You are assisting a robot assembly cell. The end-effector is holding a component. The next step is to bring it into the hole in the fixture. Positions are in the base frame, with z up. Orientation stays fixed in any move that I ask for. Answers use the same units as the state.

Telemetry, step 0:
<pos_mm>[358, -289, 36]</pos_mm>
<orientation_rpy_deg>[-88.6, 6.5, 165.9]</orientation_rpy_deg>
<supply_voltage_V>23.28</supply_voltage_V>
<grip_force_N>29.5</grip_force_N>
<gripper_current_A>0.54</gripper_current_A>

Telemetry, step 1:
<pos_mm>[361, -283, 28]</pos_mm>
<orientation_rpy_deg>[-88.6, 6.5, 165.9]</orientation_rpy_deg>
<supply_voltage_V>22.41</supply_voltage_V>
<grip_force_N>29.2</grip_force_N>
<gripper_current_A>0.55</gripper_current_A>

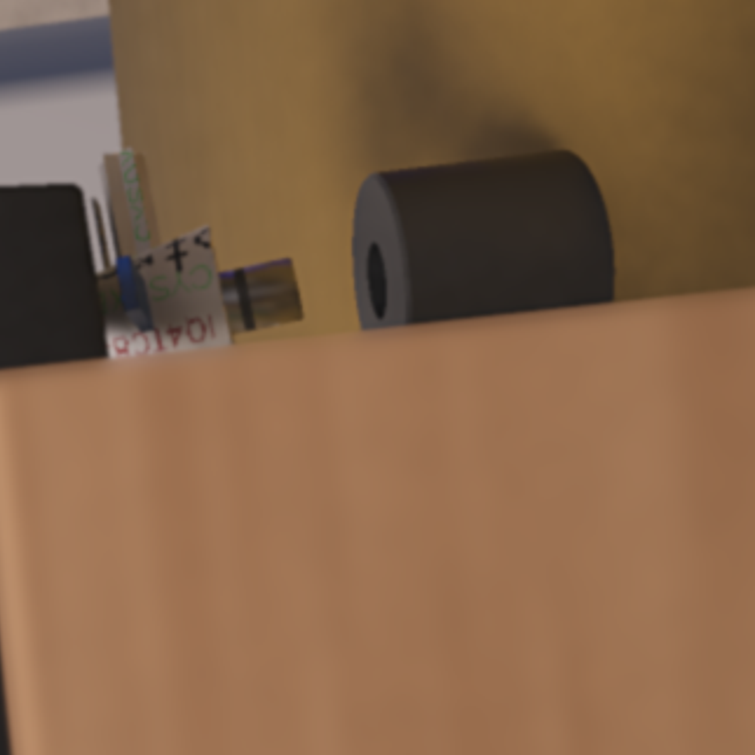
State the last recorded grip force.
29.2 N
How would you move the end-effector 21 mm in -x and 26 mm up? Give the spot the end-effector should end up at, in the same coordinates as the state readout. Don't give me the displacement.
[340, -283, 54]
